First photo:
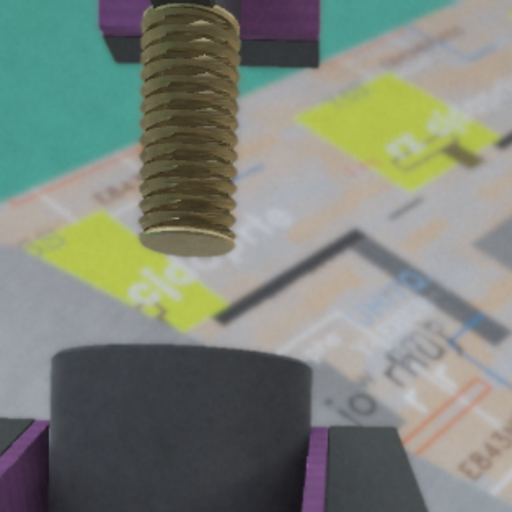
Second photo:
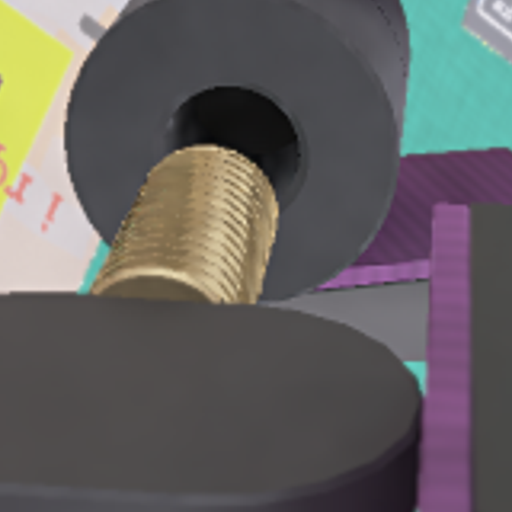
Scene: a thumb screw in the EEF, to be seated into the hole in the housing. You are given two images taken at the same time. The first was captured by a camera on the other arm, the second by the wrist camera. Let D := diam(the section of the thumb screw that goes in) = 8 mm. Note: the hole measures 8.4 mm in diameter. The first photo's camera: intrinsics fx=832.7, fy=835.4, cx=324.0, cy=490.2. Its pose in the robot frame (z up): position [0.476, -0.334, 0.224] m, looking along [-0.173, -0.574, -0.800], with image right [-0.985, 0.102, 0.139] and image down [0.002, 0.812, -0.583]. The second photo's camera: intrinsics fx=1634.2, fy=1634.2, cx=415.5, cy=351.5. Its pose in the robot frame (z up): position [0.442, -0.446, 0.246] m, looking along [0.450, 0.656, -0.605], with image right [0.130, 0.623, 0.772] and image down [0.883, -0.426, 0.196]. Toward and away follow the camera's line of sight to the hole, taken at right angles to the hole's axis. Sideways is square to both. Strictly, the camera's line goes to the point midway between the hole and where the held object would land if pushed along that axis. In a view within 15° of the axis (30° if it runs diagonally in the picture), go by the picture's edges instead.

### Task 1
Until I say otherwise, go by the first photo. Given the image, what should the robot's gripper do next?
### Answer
It's lined up and straight, so guide it straight in.
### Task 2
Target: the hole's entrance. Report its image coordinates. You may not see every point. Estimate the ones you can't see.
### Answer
[185, 361]
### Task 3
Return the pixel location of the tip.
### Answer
[187, 246]
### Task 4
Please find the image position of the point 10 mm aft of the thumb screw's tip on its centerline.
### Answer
[189, 120]
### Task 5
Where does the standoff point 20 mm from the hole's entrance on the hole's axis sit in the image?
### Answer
[189, 110]
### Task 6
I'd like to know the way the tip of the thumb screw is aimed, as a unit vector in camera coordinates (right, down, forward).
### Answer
[-0.02, 1.00, 0.03]
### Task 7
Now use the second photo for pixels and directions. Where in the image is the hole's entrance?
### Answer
[230, 155]
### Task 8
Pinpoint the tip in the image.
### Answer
[209, 209]
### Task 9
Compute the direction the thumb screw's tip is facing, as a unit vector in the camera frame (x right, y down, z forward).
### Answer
[0.03, -0.44, 0.90]
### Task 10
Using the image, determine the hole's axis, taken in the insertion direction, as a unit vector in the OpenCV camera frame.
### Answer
[0.03, -0.44, 0.90]
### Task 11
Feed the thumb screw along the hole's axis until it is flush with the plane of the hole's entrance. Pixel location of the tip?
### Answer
[230, 155]
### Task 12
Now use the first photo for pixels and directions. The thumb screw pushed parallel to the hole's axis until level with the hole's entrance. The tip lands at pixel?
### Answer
[185, 361]
